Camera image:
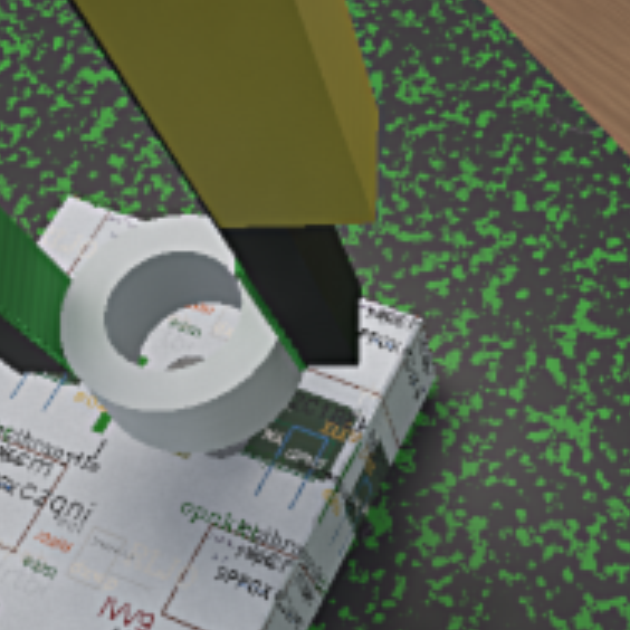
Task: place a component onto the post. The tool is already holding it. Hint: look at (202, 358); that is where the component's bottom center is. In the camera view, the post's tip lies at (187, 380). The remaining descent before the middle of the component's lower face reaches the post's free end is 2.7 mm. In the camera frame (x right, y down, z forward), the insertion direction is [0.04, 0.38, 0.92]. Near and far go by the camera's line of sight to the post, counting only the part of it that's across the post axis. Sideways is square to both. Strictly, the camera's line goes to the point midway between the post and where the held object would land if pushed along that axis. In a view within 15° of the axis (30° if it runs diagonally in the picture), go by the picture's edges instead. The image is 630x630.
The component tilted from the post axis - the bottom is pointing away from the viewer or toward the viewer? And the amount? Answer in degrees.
0.0°
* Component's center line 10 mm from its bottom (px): (184, 327)
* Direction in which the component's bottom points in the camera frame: [0.03, 0.39, 0.92]
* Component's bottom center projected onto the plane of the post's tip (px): (207, 366)
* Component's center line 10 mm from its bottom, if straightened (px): (183, 327)
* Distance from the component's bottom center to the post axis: 4 mm
